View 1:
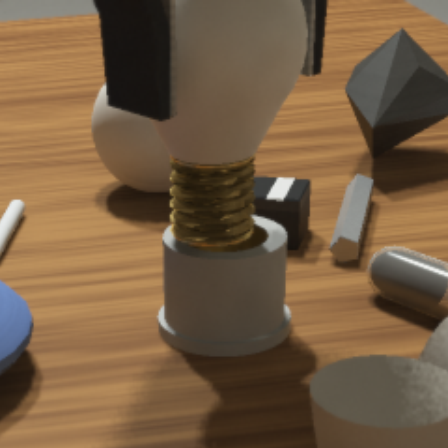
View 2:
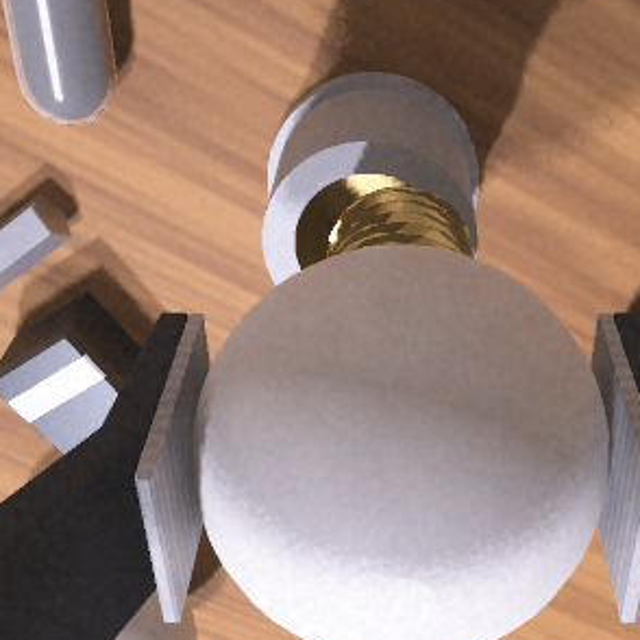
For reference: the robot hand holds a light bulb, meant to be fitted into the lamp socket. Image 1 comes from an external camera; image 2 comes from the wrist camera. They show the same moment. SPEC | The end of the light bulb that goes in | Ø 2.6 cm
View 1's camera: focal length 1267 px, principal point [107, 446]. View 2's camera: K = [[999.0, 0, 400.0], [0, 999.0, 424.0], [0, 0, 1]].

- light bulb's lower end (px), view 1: [212, 232]
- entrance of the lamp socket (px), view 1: [224, 235]
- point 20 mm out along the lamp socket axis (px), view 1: [225, 172]
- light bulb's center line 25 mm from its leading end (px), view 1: [212, 153]
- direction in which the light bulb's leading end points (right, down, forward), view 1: [0.04, 0.85, 0.52]
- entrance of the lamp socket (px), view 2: [370, 245]
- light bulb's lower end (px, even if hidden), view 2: [400, 251]
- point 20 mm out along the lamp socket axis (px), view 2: [367, 301]
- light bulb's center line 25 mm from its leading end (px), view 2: [400, 324]
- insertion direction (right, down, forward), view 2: [0.00, -0.59, 0.81]
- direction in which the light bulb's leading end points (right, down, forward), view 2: [0.00, -0.59, 0.81]
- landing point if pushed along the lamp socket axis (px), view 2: [400, 245]
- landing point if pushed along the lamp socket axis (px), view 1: [212, 240]
